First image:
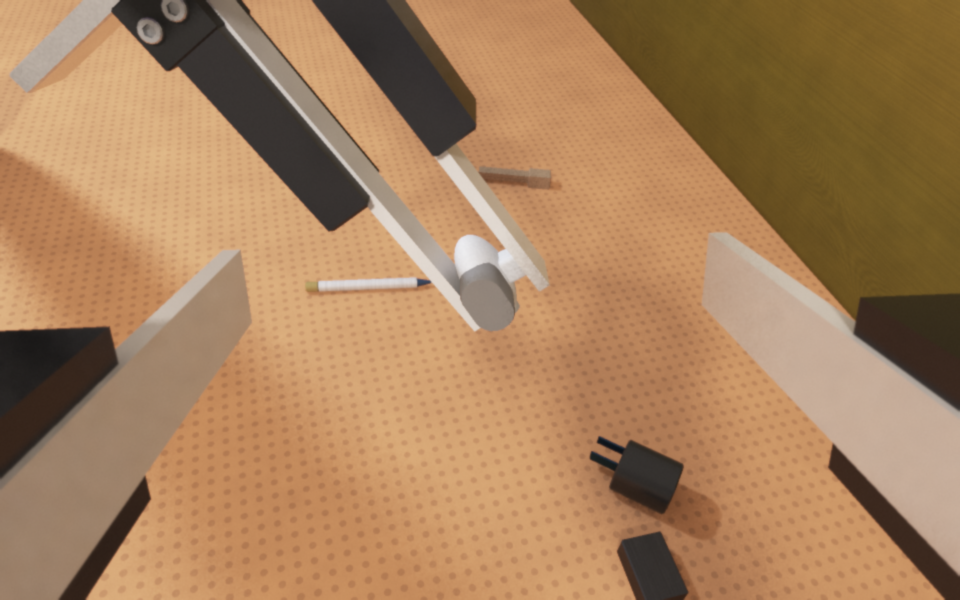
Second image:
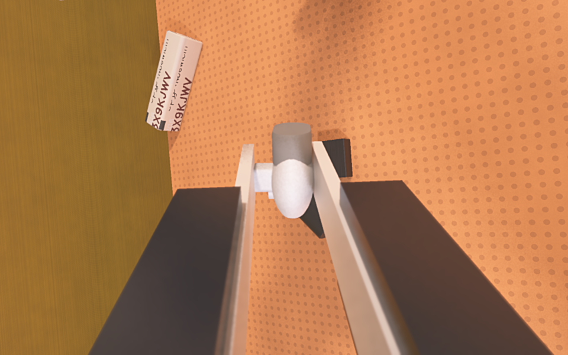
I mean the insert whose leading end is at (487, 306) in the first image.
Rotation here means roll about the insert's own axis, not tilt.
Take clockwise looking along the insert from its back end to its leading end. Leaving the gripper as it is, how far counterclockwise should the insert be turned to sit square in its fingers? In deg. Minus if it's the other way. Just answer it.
-5

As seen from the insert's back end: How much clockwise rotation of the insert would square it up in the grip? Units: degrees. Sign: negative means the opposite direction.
5
